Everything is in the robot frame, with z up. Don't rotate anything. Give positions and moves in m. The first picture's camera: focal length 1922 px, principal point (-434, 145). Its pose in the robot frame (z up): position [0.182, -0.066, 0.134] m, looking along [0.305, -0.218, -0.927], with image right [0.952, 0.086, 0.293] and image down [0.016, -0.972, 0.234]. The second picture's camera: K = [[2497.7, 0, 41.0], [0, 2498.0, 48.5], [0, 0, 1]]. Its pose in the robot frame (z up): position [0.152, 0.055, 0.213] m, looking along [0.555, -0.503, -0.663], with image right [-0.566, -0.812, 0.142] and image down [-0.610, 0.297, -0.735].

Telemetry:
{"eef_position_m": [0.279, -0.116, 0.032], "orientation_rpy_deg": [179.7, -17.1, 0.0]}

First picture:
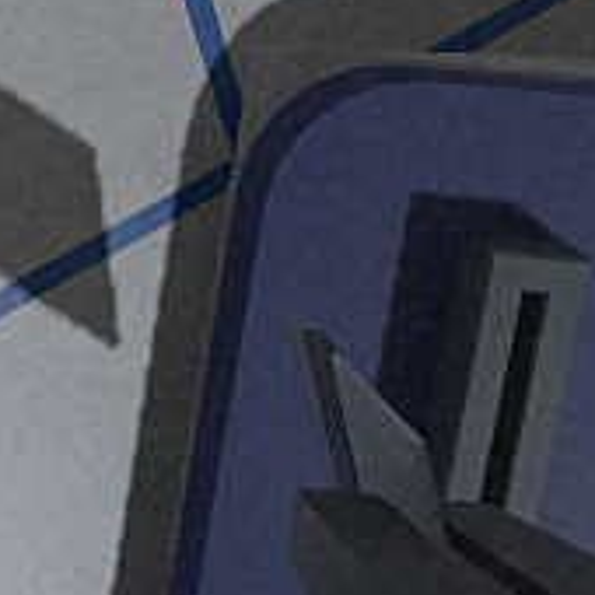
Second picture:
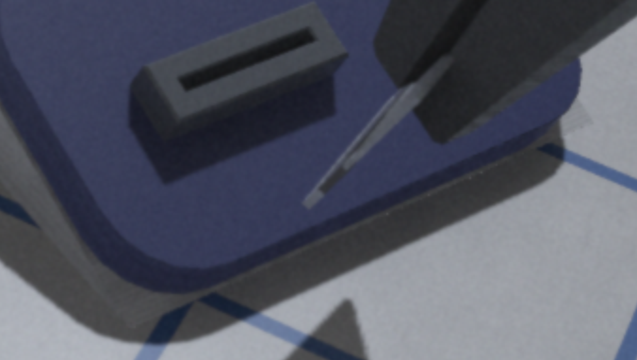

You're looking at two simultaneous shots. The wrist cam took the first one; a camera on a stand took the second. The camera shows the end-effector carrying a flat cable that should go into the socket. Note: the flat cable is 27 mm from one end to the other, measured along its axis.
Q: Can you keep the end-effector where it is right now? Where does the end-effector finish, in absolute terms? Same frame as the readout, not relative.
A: [0.279, -0.116, 0.032]
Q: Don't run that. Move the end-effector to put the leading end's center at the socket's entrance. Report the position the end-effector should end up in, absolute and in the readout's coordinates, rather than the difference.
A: [0.297, -0.115, 0.032]
